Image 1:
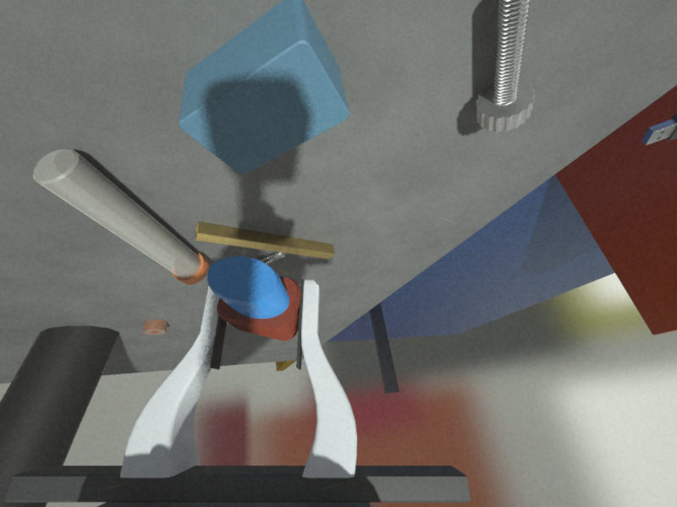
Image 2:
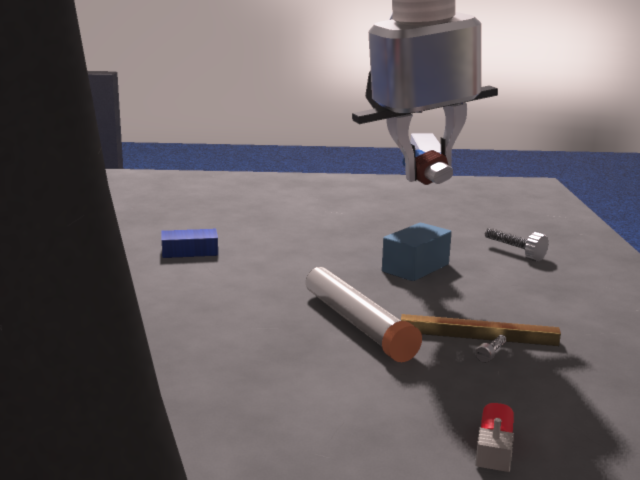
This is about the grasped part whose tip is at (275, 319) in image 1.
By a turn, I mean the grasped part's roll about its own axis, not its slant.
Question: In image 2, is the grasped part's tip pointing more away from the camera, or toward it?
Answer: toward
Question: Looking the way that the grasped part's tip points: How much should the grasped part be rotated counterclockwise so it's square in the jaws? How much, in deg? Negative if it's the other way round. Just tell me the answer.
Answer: 13
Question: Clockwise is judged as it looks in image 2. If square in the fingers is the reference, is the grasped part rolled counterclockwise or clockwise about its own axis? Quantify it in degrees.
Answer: counterclockwise, 13°
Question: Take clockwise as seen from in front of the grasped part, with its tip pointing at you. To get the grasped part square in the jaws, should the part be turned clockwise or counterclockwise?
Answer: clockwise
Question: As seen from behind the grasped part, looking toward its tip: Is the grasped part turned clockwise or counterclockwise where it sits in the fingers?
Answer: clockwise
